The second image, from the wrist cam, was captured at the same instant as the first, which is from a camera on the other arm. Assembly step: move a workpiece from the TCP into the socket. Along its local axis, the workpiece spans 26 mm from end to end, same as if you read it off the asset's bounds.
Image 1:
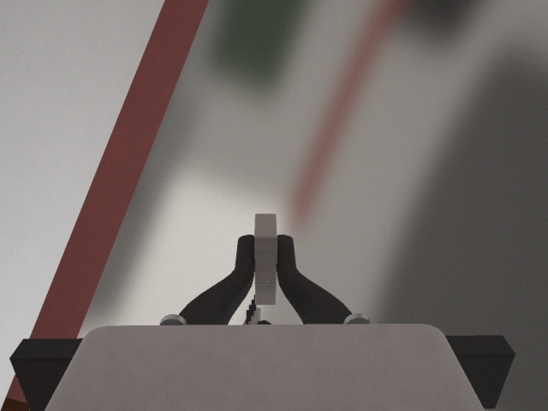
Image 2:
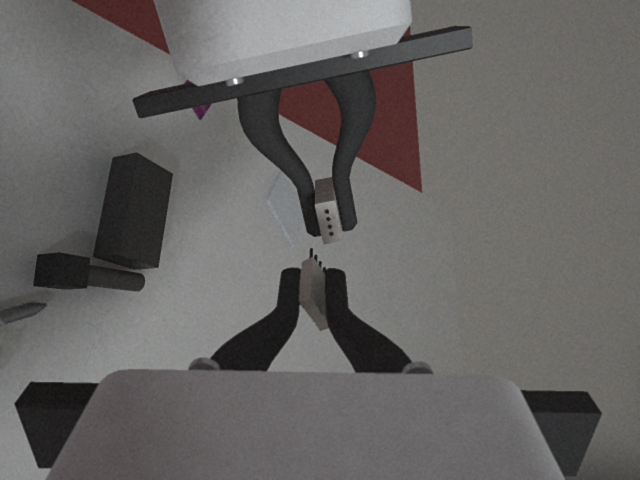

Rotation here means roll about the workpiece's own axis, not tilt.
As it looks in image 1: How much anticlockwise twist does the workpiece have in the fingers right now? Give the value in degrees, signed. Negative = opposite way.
-31
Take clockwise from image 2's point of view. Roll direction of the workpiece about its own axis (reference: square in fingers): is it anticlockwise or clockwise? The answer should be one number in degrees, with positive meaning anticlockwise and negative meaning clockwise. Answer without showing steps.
31
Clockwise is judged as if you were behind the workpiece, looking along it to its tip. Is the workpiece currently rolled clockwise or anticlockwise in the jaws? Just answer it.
anticlockwise
